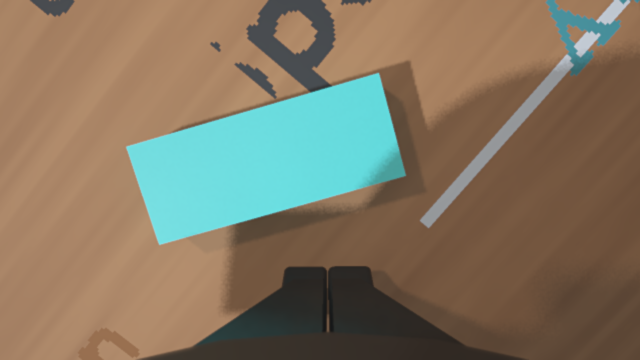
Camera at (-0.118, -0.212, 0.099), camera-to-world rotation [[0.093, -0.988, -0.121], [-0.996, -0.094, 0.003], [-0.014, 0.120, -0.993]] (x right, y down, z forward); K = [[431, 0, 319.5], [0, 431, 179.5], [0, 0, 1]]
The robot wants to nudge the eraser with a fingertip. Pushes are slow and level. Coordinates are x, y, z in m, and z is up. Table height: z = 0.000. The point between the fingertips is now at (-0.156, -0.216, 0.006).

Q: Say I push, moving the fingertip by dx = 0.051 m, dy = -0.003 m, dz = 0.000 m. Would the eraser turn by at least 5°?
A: Yes
